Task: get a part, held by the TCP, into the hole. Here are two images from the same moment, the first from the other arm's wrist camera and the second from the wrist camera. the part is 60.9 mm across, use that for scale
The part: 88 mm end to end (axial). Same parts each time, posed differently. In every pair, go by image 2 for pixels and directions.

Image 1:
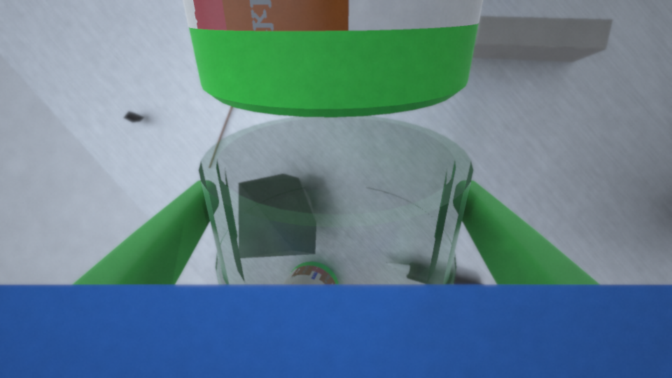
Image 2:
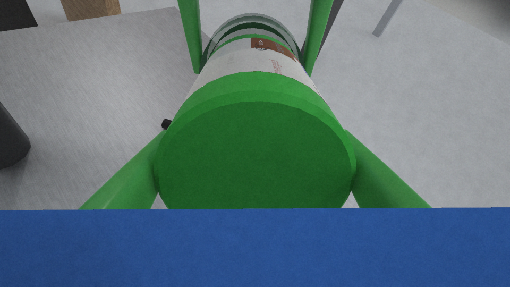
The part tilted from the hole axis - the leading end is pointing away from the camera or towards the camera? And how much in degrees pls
0 degrees

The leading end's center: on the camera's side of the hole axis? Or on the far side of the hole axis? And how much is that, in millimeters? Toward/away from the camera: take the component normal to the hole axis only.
1 mm to the camera's side

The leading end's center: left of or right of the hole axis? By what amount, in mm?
0 mm

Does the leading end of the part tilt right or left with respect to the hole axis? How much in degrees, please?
1 degree left

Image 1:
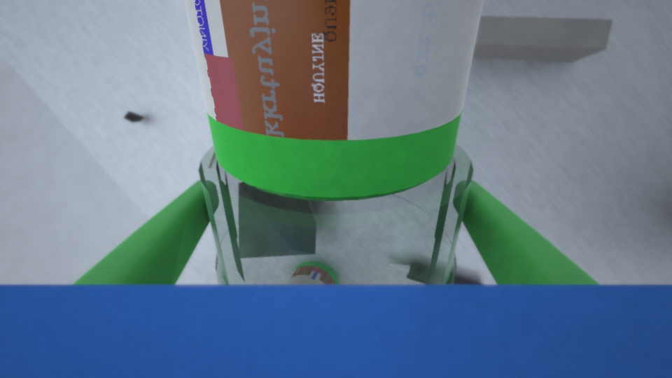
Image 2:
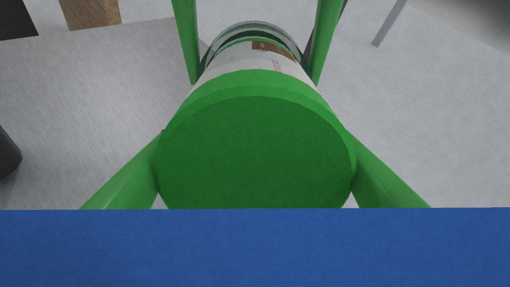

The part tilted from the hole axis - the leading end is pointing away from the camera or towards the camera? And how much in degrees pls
0 degrees

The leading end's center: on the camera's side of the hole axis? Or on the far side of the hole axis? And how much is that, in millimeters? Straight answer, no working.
1 mm to the camera's side

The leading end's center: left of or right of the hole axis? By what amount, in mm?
0 mm

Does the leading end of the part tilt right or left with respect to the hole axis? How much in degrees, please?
0 degrees

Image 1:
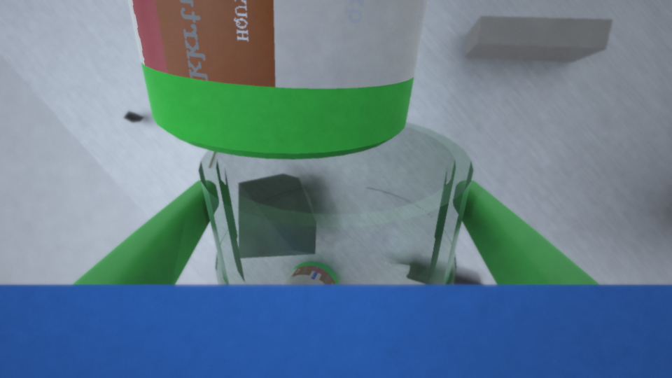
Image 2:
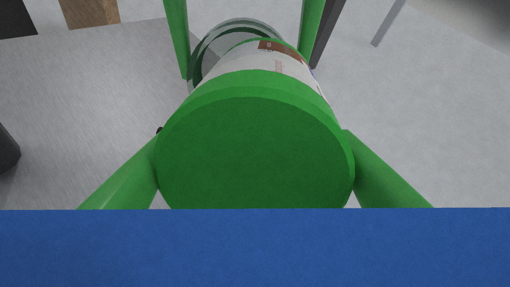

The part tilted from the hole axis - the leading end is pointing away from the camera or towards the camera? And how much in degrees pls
0 degrees

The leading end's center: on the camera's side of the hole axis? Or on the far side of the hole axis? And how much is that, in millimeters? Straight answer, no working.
0 mm

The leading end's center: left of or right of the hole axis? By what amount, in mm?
13 mm right

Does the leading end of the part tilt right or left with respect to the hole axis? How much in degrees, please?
4 degrees right
